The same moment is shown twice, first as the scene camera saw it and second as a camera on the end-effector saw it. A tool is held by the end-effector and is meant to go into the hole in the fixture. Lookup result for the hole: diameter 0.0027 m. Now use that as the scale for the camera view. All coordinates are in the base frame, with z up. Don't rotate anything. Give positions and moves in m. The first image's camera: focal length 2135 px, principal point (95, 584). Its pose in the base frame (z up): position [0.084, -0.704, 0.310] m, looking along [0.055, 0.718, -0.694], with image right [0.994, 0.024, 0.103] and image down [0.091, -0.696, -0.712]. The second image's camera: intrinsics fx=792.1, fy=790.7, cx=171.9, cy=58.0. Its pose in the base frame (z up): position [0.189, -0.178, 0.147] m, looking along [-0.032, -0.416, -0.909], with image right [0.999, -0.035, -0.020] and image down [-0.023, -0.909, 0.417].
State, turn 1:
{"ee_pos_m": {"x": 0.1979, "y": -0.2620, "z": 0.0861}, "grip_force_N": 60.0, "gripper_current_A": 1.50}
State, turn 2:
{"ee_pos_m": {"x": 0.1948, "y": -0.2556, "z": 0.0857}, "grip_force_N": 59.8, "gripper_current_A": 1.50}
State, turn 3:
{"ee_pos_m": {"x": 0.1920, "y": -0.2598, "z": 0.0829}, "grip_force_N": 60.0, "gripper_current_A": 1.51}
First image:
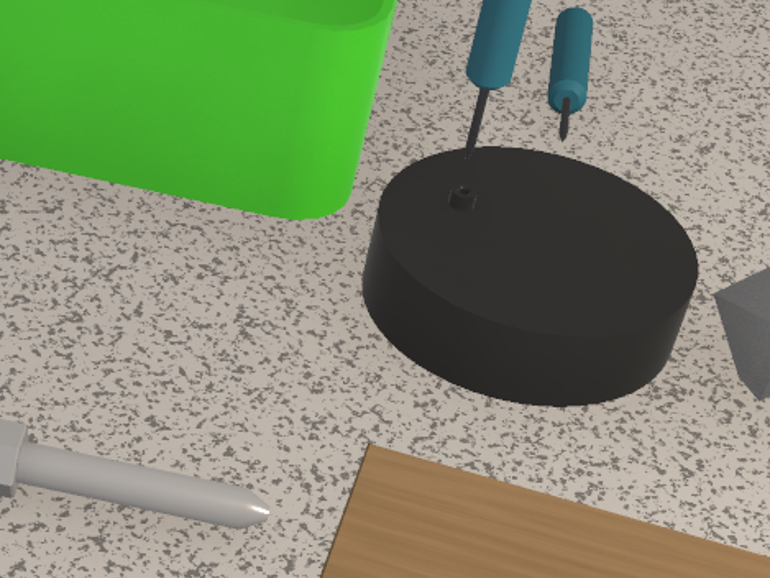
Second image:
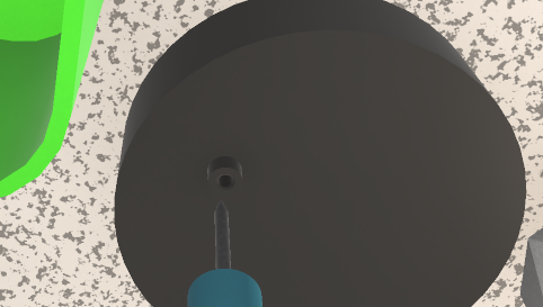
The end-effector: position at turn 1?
{"x": 0.1979, "y": -0.2620, "z": 0.0861}
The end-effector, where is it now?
{"x": 0.1920, "y": -0.2598, "z": 0.0829}
